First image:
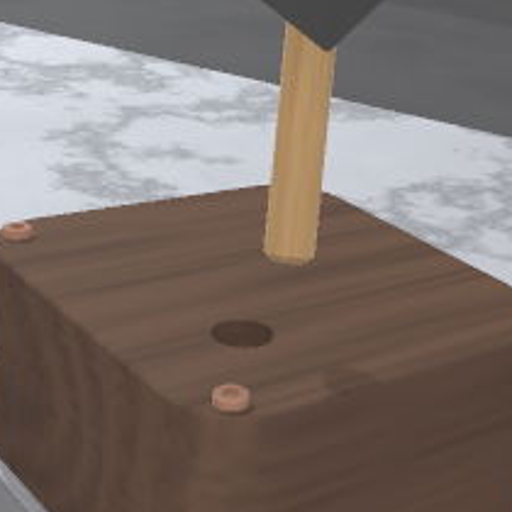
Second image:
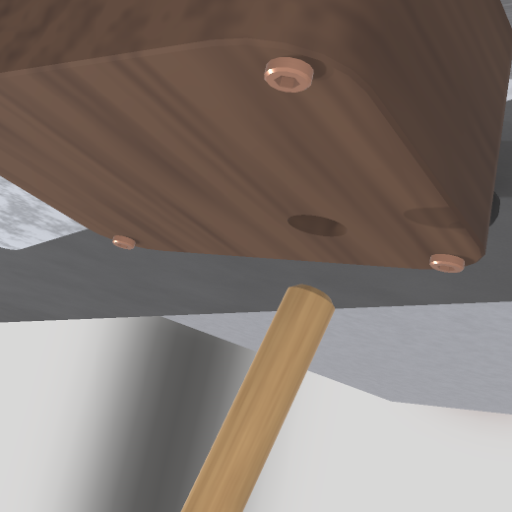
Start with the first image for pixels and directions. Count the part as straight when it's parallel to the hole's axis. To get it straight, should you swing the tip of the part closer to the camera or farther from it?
farther
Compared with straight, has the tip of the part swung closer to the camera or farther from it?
closer
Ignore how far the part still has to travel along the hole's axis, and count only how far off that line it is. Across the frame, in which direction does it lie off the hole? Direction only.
right
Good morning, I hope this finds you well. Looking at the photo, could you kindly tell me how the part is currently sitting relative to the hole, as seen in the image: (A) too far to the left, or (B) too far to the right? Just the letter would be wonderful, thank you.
B
